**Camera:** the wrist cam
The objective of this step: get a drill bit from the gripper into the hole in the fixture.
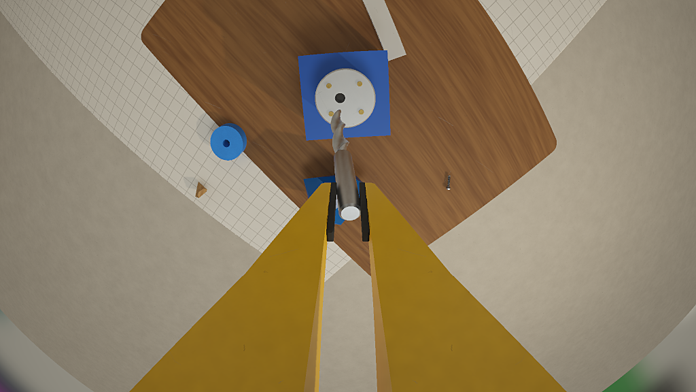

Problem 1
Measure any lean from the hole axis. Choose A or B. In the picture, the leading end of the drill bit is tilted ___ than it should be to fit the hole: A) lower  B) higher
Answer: B
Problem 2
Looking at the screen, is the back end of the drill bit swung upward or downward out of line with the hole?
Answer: downward
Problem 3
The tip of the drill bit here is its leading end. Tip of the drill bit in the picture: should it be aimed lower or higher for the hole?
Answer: lower
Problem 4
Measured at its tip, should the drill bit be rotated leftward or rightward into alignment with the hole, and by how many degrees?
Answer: Rightward, 5°
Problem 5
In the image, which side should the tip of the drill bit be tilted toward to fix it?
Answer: Right
